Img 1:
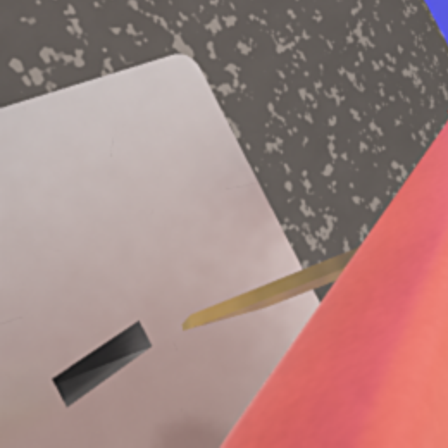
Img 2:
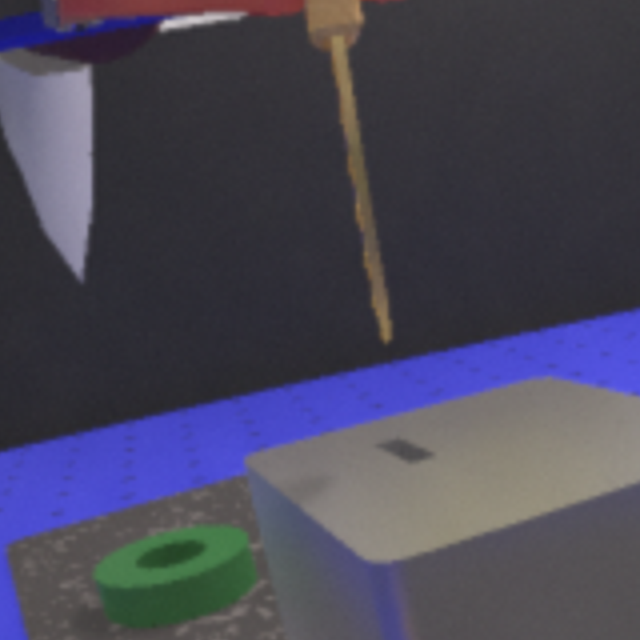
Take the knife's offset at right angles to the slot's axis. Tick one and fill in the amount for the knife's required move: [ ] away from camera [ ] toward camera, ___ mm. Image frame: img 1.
Toward camera, 1.8 mm

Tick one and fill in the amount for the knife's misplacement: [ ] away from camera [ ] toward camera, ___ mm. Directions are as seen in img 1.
Away from camera, 1.8 mm

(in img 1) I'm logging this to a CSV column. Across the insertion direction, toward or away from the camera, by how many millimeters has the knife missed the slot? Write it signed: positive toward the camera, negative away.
-1.8

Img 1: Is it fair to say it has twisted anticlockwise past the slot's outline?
No

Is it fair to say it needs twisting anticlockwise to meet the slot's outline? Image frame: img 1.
Yes
